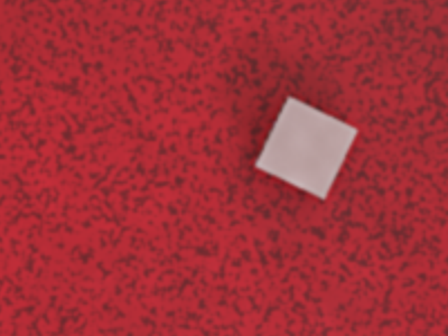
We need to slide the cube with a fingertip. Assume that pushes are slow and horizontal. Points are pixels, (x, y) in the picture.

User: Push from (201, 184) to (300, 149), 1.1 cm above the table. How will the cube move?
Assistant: It slides along with almost no turn.

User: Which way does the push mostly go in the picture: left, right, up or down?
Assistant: right
